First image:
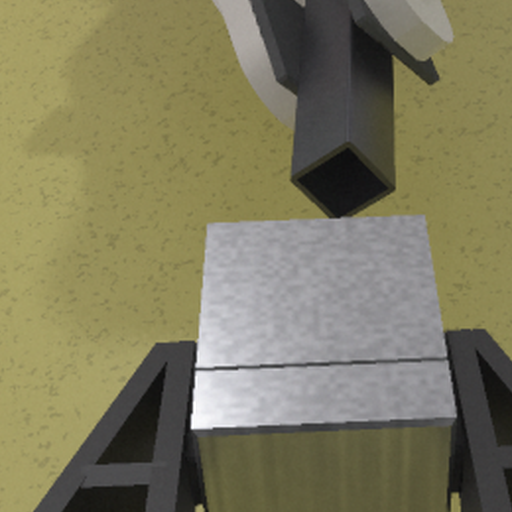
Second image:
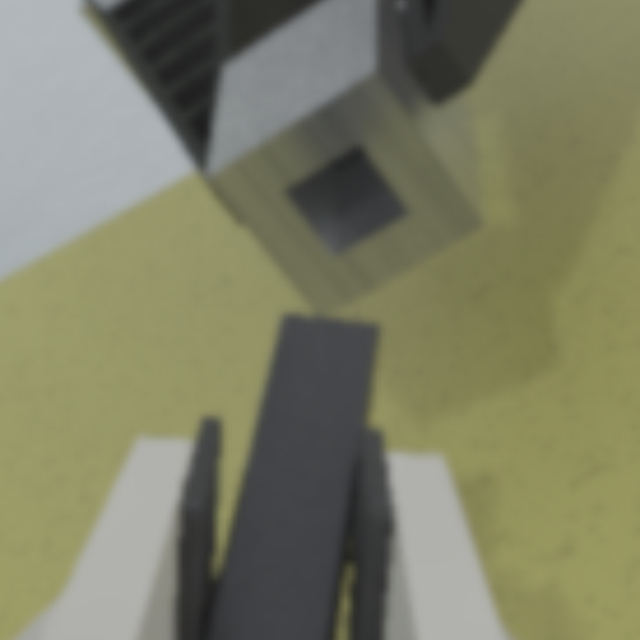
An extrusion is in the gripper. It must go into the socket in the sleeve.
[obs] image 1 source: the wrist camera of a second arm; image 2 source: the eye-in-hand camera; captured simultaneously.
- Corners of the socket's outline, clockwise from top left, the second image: (282, 191), (359, 143), (411, 213), (334, 258)
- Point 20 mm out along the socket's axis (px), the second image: (344, 300)
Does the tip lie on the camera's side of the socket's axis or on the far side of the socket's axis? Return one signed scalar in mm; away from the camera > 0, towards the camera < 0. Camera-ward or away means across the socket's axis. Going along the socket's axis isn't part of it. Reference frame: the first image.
2.4
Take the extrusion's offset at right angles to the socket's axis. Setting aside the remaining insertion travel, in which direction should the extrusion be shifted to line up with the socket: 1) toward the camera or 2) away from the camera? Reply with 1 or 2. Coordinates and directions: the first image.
1
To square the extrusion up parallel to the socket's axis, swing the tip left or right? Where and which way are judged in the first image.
Right
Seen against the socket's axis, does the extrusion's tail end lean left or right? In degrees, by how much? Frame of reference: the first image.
3.8° right
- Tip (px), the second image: (327, 359)
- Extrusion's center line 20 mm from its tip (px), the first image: (346, 92)
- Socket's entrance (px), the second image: (346, 202)
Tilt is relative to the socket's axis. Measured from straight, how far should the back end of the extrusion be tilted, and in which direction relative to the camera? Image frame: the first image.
3.8°, away from the camera
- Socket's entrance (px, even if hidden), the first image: (319, 300)
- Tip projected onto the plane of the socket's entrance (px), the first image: (352, 314)
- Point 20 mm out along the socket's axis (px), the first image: (315, 192)
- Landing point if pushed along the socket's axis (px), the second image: (331, 233)
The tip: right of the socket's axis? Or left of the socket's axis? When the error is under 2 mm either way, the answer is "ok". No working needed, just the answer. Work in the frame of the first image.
Right
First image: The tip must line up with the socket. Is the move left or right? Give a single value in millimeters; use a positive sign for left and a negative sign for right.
3.5
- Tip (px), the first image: (342, 184)
